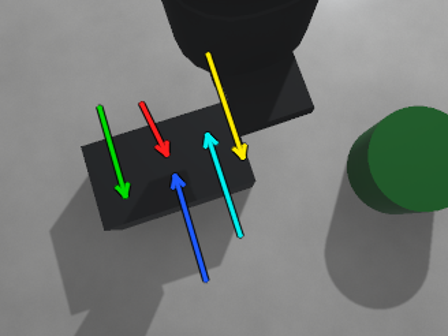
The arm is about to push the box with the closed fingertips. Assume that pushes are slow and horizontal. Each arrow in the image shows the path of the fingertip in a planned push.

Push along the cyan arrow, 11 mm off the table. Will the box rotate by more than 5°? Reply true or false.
true
